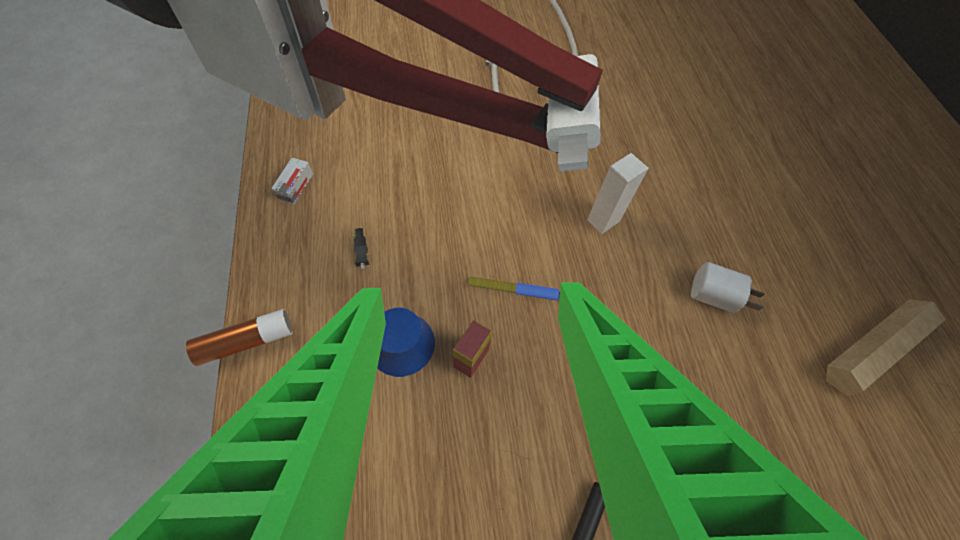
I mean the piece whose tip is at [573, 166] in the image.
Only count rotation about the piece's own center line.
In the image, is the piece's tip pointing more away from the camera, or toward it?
Toward

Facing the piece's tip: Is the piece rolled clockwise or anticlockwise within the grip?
Anticlockwise
